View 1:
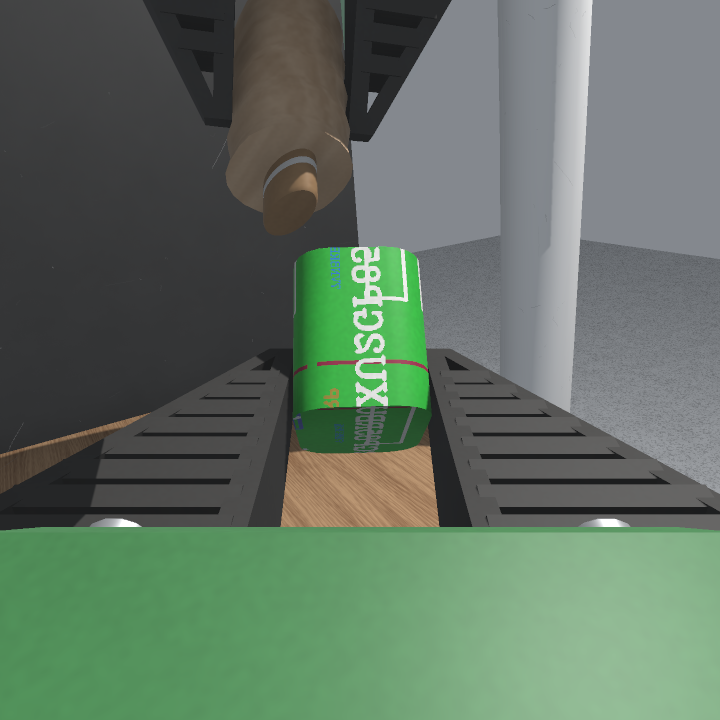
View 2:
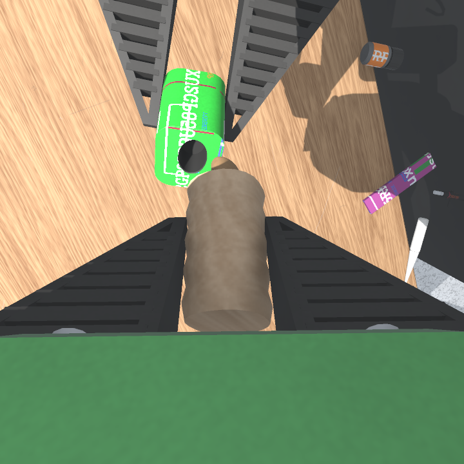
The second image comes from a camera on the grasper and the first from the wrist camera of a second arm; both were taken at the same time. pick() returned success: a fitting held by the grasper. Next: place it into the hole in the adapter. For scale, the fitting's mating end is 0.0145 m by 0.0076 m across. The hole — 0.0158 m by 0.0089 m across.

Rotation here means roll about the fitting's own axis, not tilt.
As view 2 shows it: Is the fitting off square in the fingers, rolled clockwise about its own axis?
No
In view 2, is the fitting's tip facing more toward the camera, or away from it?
Away
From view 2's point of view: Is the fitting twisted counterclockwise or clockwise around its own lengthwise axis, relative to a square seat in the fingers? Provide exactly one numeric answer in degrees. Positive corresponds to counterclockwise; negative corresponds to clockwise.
22
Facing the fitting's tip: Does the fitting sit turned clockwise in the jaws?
Yes
